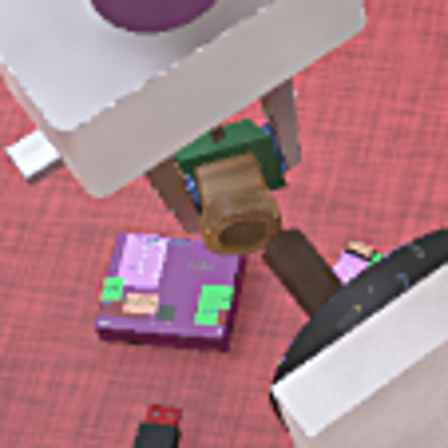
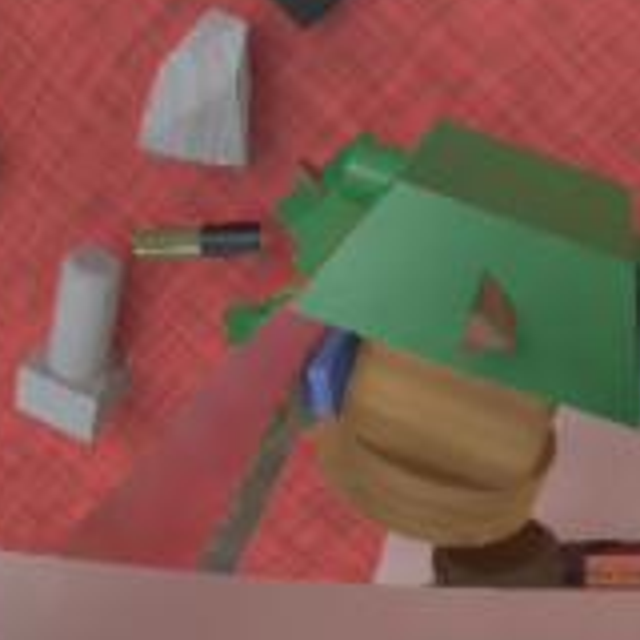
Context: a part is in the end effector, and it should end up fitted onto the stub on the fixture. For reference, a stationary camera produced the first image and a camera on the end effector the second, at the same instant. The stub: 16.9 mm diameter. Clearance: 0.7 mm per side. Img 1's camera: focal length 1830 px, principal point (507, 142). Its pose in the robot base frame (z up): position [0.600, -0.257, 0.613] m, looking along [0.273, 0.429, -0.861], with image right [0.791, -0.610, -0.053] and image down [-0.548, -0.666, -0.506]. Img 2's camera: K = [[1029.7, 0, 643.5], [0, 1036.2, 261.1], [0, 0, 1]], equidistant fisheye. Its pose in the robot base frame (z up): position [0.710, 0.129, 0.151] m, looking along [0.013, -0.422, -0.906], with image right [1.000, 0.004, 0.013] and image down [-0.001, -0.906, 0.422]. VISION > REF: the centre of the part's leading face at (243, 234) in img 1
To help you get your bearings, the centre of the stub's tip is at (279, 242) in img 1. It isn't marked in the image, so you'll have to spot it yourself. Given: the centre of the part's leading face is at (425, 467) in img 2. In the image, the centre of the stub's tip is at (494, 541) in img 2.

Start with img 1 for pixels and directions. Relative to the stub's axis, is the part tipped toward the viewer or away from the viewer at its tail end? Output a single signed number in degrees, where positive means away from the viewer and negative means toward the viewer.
5
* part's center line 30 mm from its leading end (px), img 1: (226, 165)
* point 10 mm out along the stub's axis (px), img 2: (488, 479)
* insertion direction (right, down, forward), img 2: [0.00, 0.91, 0.42]
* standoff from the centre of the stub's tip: 11.0 mm
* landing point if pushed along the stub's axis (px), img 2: (434, 535)
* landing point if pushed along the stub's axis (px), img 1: (260, 256)
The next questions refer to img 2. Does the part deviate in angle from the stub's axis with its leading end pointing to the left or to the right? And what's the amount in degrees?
left, 21°
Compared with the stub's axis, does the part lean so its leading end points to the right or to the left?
left
